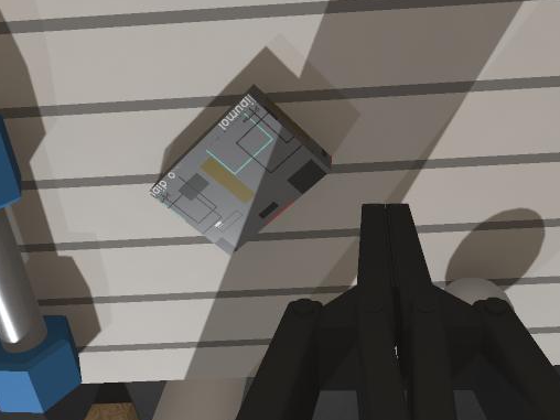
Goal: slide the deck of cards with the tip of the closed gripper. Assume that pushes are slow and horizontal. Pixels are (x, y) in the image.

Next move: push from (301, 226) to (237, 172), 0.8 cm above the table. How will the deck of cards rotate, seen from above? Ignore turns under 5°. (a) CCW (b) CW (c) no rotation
c
